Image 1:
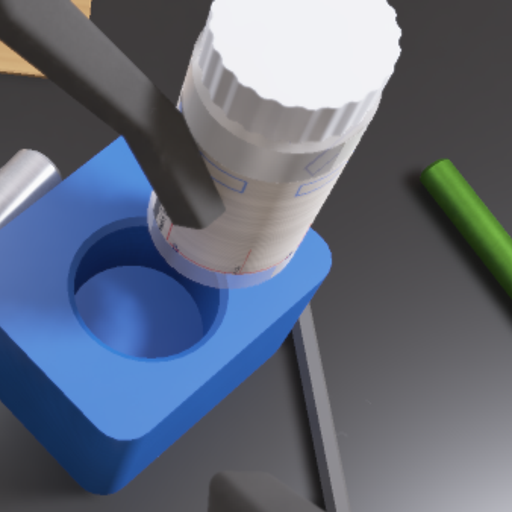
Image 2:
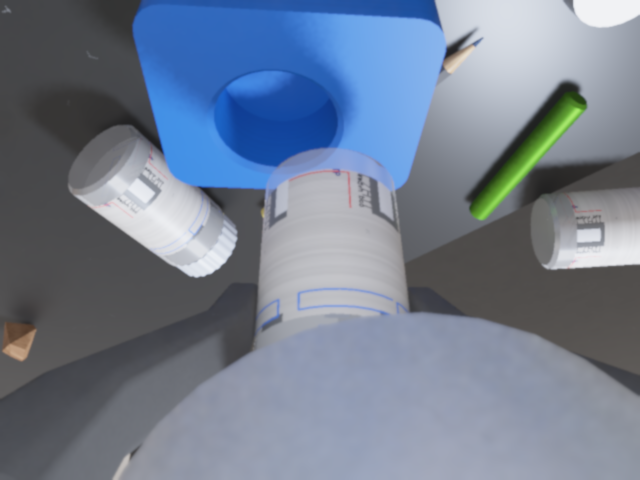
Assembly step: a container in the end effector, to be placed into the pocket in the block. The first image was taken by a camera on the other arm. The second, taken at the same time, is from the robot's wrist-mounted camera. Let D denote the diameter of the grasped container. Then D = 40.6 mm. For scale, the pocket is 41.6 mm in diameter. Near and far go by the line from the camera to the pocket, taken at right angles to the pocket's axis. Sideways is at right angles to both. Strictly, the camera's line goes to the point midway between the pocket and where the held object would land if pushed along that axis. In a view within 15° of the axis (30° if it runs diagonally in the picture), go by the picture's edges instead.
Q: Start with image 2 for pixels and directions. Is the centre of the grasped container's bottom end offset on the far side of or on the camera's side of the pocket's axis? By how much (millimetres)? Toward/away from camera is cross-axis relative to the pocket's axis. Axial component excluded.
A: 5.5 mm to the far side
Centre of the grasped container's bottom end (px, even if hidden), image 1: [222, 223]
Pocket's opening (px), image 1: [147, 287]
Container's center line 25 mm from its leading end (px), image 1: [243, 173]
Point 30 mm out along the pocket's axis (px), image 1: [165, 236]
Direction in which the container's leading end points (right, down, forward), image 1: [-0.01, 0.37, 0.93]
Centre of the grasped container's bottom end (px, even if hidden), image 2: [330, 190]
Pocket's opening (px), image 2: [276, 127]
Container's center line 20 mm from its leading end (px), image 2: [331, 241]
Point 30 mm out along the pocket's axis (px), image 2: [271, 195]
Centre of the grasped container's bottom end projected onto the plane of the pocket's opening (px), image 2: [329, 141]
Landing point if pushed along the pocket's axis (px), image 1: [205, 261]
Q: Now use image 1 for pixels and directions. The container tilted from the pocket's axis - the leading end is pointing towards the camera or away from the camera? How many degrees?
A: 0°
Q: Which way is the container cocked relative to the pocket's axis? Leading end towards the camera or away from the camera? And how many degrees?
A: 0°
